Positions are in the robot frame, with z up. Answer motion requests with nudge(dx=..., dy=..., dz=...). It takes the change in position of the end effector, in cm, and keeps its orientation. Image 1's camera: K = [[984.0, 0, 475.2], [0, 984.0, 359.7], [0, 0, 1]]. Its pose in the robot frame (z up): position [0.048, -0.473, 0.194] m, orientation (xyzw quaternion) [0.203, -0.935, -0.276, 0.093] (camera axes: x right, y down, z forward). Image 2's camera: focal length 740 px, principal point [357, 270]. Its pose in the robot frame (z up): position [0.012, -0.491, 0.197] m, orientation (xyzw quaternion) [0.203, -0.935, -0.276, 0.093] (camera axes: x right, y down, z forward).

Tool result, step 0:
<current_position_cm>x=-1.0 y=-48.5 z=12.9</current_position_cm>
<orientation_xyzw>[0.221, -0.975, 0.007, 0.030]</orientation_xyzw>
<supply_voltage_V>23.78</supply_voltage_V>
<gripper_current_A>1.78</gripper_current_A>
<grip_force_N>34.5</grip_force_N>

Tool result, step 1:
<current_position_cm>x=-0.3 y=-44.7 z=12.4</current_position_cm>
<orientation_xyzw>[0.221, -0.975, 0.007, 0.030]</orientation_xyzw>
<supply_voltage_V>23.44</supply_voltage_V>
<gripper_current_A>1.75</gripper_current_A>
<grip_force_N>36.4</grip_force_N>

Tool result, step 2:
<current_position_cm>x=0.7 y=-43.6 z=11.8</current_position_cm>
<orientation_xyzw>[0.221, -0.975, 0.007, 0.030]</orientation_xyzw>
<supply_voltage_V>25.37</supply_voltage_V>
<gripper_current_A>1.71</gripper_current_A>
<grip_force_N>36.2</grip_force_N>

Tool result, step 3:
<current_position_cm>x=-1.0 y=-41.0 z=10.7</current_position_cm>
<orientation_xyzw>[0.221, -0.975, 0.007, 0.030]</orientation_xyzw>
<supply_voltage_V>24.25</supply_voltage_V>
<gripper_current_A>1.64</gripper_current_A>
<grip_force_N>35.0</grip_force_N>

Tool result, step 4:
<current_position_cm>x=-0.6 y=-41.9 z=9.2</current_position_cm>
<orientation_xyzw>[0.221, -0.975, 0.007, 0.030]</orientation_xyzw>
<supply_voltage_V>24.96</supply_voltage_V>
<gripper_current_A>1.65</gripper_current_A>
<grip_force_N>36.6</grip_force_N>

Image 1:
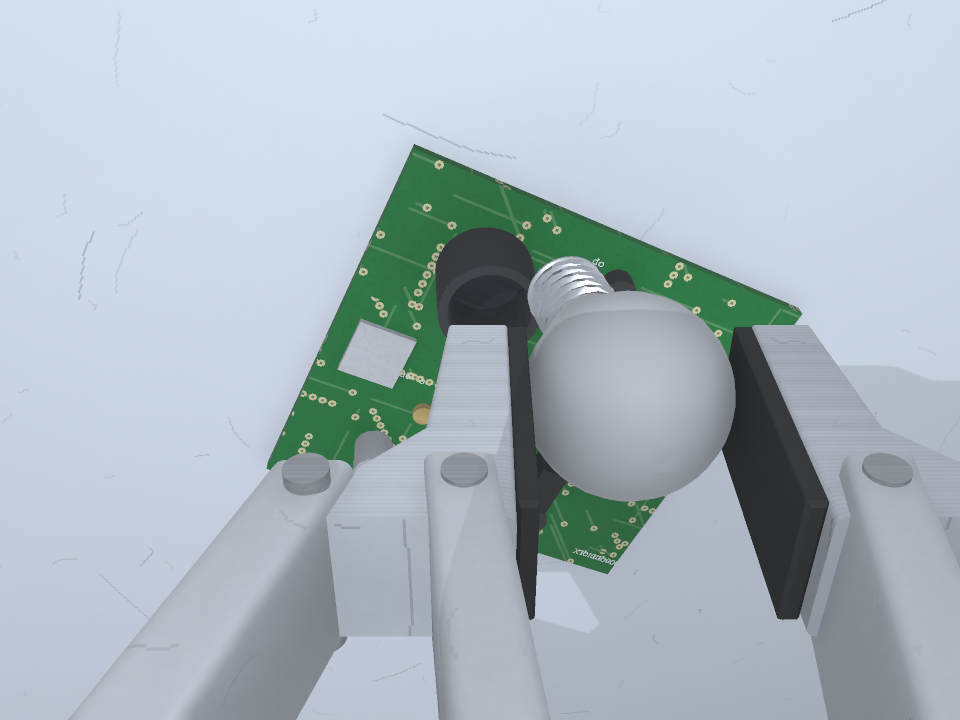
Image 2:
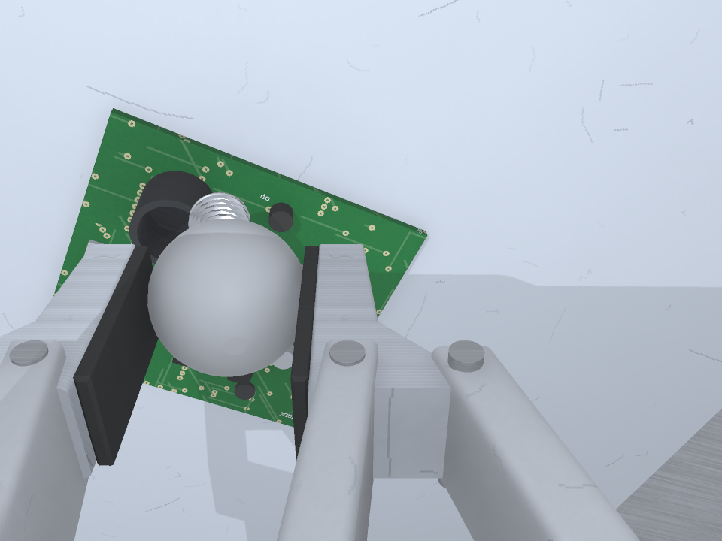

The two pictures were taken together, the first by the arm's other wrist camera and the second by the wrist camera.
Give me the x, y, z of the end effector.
x=-0.6 y=-41.9 z=9.2
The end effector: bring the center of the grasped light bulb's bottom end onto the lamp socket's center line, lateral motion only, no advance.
nudge(dx=0.7, dy=0.9, dz=0.0)
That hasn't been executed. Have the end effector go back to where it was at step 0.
nudge(dx=-0.4, dy=-6.6, dz=3.7)
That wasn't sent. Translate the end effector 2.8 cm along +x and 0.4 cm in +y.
nudge(dx=2.8, dy=0.4, dz=0.0)
